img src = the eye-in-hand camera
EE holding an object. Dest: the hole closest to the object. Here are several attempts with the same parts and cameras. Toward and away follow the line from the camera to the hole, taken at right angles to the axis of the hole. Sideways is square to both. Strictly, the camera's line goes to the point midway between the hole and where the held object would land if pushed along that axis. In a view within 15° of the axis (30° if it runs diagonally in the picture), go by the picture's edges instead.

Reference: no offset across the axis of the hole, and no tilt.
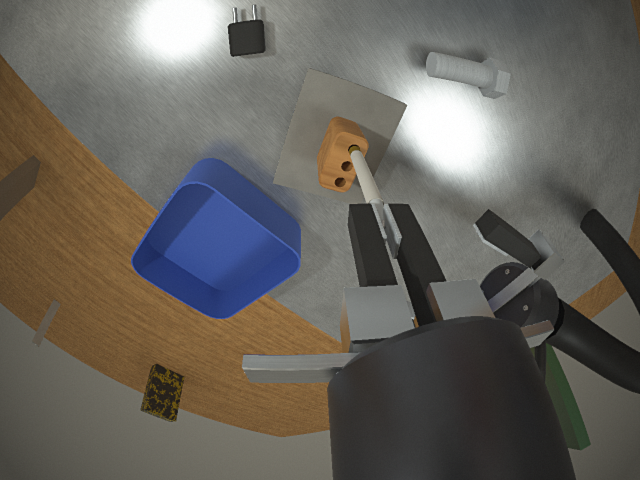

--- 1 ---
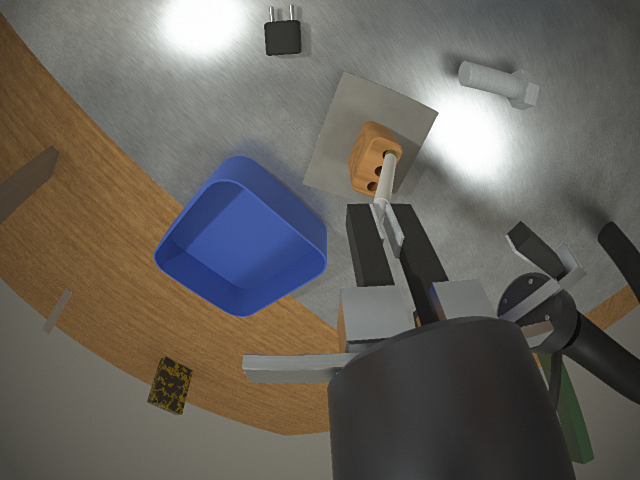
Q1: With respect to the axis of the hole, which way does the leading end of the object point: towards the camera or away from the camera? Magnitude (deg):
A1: Away, 8 degrees
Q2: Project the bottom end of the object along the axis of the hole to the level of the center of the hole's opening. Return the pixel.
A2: (390, 153)
